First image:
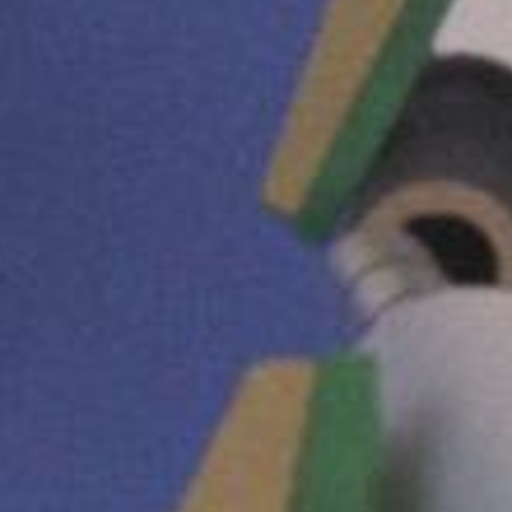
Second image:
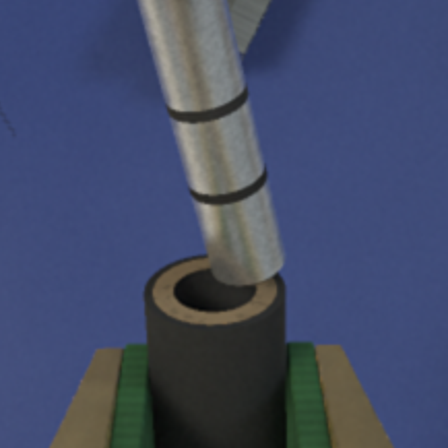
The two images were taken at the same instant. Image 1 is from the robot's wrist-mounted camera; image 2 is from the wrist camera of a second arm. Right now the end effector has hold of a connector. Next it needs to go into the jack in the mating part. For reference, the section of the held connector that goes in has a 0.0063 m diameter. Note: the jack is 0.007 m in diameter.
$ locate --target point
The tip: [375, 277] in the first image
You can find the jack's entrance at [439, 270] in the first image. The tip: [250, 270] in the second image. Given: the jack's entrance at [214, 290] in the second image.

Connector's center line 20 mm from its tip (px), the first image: [433, 369]
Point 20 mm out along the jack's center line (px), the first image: [423, 357]
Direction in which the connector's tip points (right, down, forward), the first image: [-0.22, -0.18, 0.96]
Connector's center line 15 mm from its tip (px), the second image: [212, 118]
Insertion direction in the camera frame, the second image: [0.02, 0.87, 0.49]
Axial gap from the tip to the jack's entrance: 0.6 mm
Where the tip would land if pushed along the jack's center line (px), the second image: [250, 276]
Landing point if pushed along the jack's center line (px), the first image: [376, 275]

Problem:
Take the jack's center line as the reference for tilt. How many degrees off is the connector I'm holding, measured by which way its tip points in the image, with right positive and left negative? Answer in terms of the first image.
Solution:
-12°

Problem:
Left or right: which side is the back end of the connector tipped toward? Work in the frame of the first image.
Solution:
Right

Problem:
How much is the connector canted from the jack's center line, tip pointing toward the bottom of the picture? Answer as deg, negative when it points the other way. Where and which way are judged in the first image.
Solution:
-1

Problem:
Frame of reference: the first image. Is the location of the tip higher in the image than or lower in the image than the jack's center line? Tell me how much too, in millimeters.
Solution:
0.3 mm lower

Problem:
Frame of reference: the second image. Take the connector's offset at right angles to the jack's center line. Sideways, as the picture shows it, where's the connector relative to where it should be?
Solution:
Too far right

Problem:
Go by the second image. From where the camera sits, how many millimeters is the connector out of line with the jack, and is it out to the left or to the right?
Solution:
3.1 mm, to the right

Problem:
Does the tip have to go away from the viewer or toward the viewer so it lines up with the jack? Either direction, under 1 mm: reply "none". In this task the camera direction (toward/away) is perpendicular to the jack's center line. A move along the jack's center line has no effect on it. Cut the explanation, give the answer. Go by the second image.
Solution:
Toward

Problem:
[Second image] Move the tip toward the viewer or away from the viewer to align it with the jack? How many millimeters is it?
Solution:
1.9 mm toward
